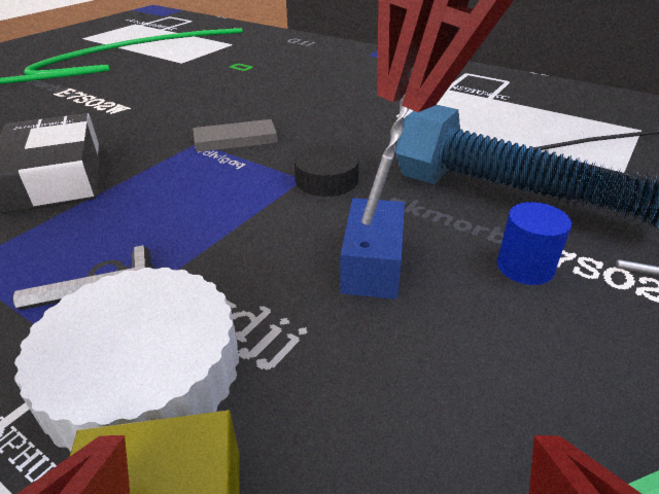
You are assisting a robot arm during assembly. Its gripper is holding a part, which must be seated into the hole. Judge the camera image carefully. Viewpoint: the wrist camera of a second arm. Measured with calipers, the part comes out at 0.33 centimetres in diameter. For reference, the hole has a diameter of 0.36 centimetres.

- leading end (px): (365, 223)
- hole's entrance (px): (364, 244)
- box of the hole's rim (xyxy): [359, 241, 370, 247]
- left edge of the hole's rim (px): (359, 244)
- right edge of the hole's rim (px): (370, 244)
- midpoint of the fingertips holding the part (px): (407, 100)
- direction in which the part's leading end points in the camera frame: [-0.24, 0.81, 0.54]
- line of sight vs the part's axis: 61°
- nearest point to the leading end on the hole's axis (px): (365, 223)
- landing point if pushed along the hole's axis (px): (365, 244)
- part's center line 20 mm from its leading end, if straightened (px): (368, 170)
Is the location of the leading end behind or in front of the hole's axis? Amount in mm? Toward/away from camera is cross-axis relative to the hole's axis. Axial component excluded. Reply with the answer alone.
0 mm
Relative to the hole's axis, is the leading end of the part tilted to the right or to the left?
left
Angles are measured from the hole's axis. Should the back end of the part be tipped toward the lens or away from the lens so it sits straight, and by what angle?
Toward the lens, 5°
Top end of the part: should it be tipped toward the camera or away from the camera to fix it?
toward
